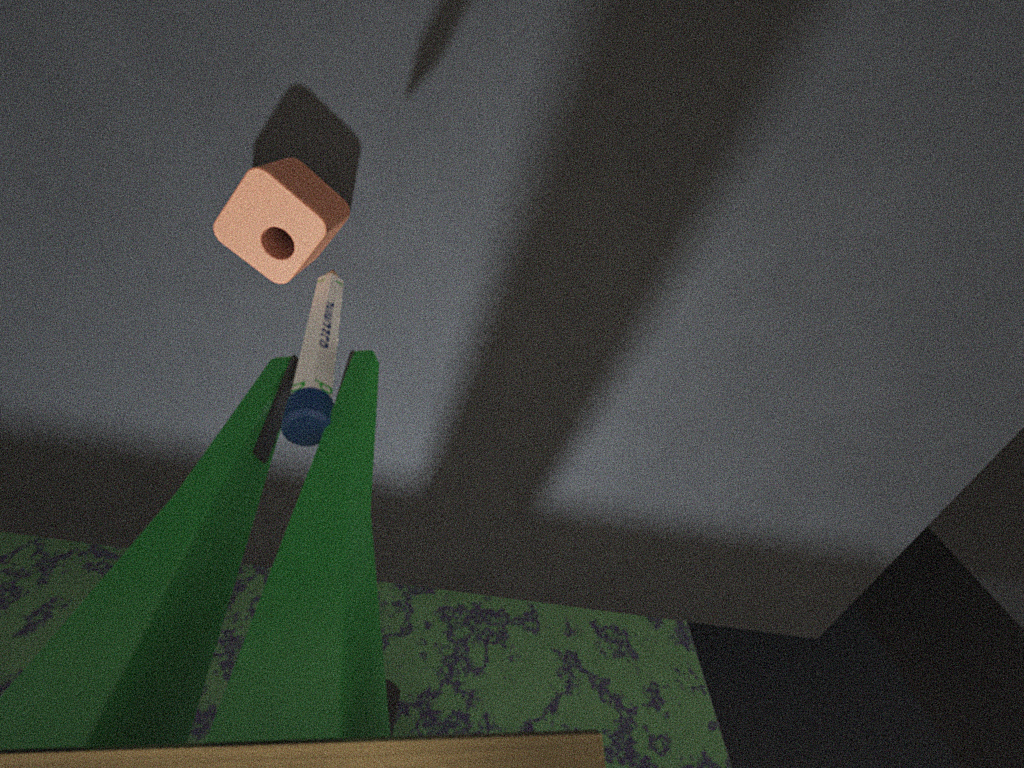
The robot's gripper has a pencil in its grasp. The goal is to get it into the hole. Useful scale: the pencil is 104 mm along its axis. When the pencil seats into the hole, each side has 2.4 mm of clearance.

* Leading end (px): (333, 270)
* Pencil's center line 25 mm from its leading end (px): (329, 293)
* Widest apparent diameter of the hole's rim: 37 px
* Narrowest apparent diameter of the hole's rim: 28 px
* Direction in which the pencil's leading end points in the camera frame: [-0.27, -0.51, 0.82]
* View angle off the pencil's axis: 19 degrees
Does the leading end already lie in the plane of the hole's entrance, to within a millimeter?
No
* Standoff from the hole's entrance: 31.4 mm
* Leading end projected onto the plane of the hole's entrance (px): (357, 247)
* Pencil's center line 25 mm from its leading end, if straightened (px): (308, 294)
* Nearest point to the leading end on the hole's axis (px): (241, 265)
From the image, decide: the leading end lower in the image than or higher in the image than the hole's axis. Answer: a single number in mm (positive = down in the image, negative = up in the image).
1.8
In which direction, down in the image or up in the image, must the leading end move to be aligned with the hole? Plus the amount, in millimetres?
Up, 1.8 mm
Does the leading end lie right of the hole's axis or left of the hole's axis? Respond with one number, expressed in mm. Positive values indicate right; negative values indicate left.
35.2
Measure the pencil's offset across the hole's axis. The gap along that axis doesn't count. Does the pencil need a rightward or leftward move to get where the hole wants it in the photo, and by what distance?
Leftward, 35.2 mm
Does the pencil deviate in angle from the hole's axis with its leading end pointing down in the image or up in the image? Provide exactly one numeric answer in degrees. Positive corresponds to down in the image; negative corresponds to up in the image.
0
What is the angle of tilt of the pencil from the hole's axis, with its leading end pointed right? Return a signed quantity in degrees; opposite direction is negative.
-16
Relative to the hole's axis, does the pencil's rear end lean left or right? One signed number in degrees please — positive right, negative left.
16
